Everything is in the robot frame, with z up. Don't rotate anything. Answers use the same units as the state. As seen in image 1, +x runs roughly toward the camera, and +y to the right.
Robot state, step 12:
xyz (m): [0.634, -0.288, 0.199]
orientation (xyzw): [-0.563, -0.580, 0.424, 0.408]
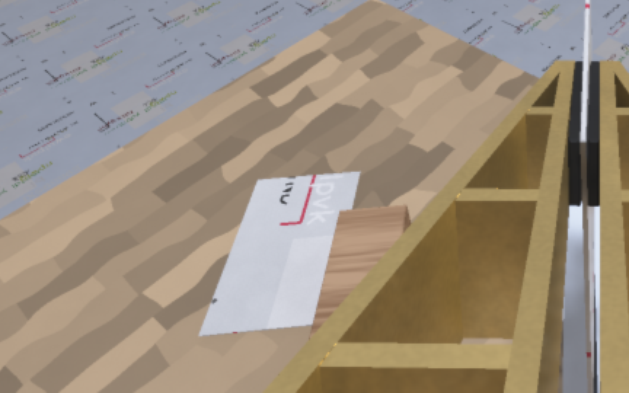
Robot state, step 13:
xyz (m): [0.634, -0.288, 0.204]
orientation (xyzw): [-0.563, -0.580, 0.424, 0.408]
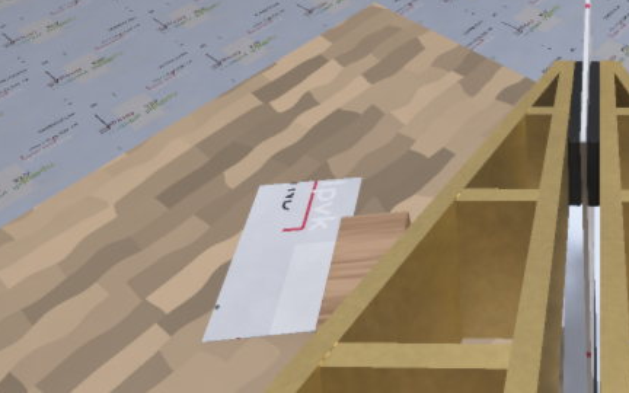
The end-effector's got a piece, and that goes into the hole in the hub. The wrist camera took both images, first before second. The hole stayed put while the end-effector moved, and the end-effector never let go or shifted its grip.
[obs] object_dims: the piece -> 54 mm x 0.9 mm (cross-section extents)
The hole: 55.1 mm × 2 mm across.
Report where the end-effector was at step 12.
[0.634, -0.288, 0.199]

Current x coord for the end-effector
0.634

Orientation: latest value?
[-0.563, -0.580, 0.424, 0.408]

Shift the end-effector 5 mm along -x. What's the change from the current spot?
[-0.005, 0.000, 0.000]
